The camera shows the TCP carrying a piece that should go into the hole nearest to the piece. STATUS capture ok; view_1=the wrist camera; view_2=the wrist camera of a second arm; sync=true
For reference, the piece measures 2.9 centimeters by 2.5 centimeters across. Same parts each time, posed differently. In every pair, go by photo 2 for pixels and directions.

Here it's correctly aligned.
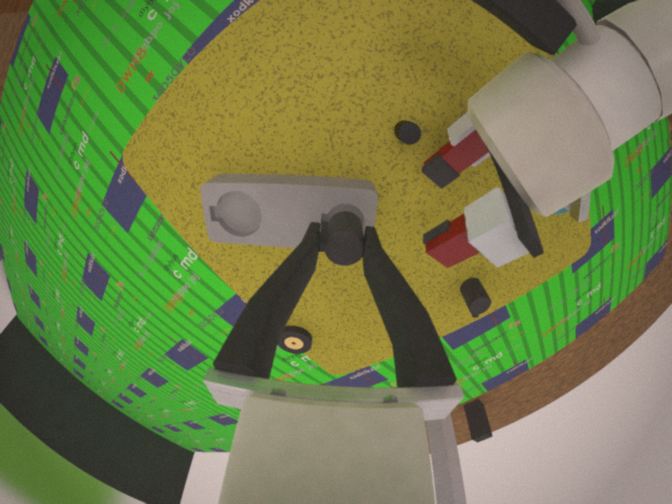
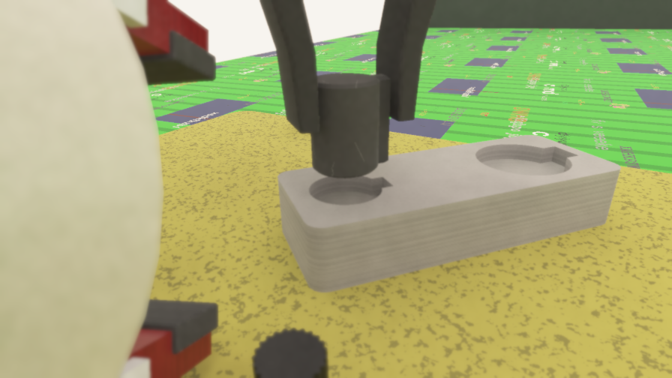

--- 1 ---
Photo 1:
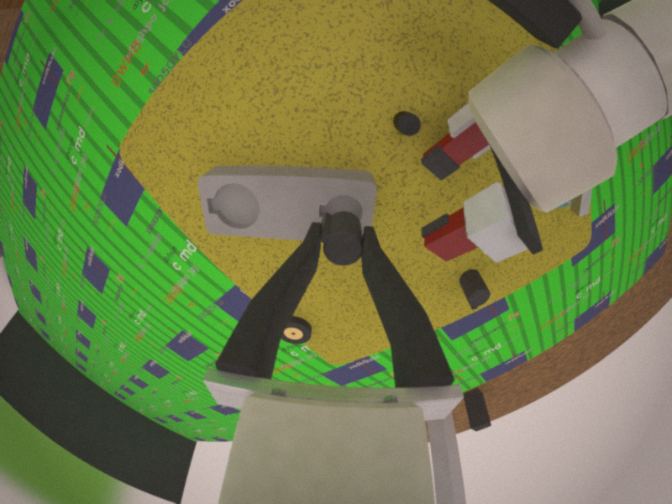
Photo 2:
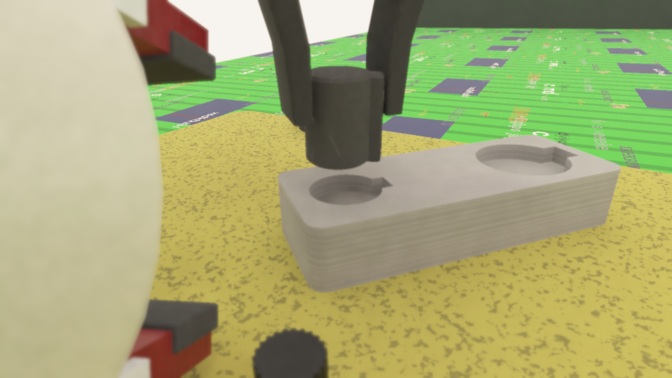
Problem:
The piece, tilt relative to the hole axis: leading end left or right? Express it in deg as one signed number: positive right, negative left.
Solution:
-1
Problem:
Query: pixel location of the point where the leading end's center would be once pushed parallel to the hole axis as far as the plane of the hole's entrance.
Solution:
[338, 183]
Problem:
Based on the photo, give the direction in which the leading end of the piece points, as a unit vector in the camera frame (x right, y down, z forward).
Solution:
[0.01, 0.89, 0.45]
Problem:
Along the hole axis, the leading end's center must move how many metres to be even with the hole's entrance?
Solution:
0.0109 m

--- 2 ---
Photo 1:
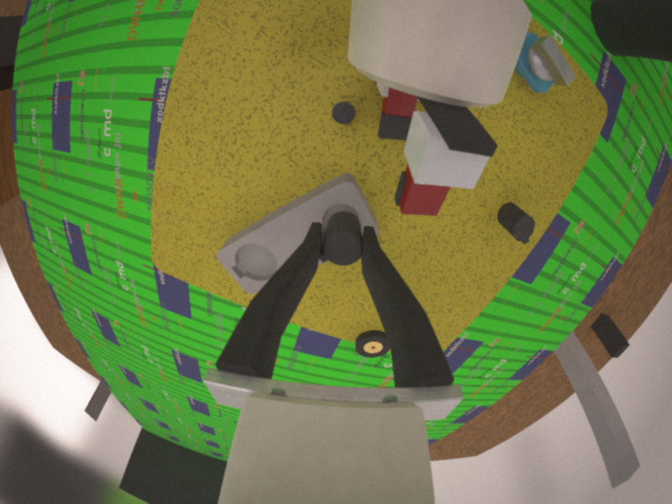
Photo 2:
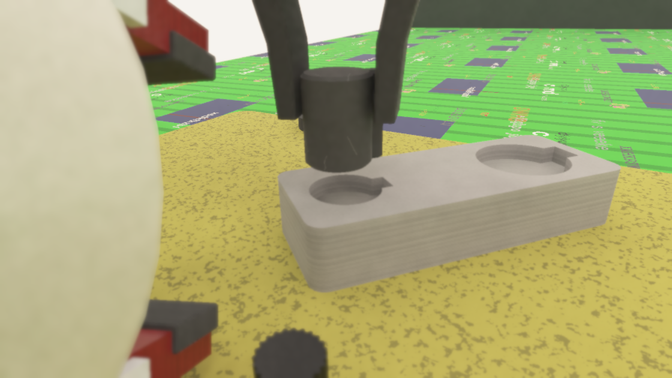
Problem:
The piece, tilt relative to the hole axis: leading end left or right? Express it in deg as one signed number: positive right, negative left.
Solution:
0
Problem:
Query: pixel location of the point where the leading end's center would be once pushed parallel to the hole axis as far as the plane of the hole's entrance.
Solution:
[339, 189]
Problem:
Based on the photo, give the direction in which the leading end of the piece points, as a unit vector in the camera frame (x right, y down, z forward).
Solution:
[0.02, 0.91, 0.41]
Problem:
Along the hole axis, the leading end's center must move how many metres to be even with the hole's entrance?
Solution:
0.0117 m
